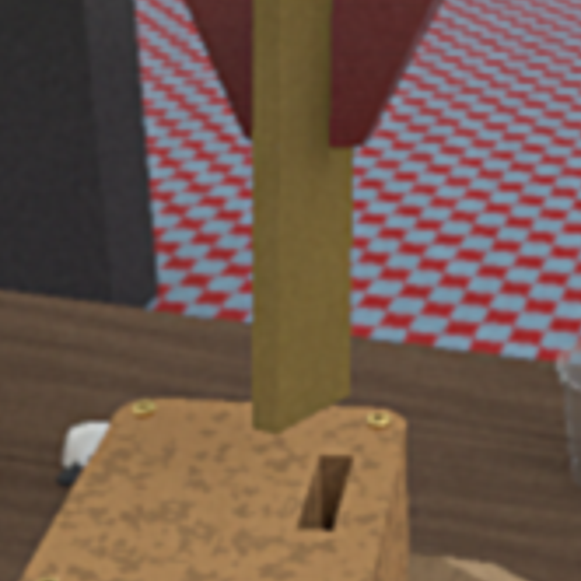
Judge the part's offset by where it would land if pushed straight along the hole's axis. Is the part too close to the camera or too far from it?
Too far

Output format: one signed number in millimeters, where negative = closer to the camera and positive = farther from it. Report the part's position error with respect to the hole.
5

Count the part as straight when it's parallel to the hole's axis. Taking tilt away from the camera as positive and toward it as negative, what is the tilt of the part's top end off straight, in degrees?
+9°

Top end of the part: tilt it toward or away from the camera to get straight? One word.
toward

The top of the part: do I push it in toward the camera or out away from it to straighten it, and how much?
In toward the camera, 9 degrees

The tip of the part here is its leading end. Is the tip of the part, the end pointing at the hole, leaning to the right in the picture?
No

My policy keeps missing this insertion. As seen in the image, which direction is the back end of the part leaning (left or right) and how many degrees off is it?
Right, 3 degrees

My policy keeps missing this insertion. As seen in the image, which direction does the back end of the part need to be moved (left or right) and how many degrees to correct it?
Left, 3 degrees

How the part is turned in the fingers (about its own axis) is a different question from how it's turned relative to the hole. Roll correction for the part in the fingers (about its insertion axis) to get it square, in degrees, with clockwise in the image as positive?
-25°

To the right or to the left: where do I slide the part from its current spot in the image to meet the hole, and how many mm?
To the right, 4 mm

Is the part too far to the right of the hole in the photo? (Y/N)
N

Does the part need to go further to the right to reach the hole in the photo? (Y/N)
Y

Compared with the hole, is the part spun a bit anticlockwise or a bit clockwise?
clockwise
